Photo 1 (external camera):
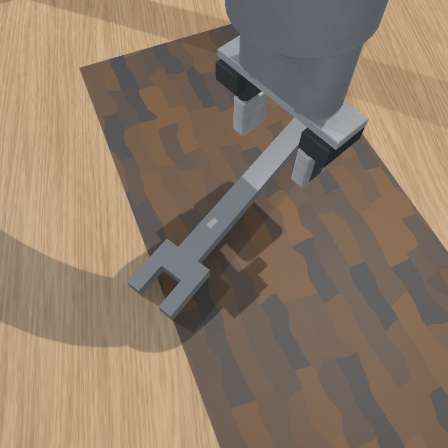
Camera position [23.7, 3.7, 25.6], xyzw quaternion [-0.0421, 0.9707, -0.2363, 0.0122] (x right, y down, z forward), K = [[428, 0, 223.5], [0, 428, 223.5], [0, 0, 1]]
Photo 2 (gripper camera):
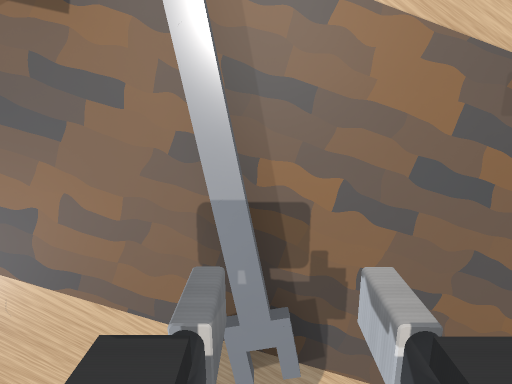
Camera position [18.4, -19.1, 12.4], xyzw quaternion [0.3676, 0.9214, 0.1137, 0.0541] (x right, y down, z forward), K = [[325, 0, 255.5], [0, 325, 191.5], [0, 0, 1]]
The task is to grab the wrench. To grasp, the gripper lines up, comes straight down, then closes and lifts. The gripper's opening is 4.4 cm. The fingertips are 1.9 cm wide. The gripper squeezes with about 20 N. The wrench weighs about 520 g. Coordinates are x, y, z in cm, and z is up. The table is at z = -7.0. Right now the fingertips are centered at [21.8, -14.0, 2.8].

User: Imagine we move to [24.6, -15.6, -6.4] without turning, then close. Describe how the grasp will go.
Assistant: It's held firmly, and lifts cleanly.

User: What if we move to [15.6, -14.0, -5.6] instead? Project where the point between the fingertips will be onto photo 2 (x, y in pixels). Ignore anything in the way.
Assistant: [362, 141]

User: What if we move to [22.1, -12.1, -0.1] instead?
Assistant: [311, 291]
